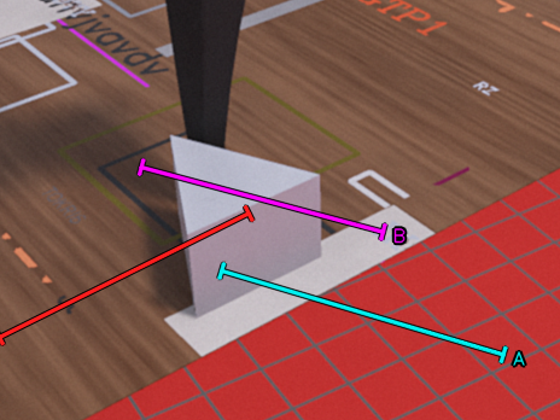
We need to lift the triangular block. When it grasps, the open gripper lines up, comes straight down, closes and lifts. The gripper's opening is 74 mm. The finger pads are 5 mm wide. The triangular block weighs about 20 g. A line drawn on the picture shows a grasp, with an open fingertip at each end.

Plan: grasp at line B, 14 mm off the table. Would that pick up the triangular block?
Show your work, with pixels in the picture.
Open fingertips: [141, 167] and [383, 231]
Way in: clear.
The fingers overlap it by 13 mm from their tips.
Width at the pads: 44 mm
Once gripped, the pads press on it head-on.
Weight: about 20 g
Center of mass: [228, 221], 12 mm horizontally from the middle of where it's gripped
The pads can hold that.
Answer: Yes.
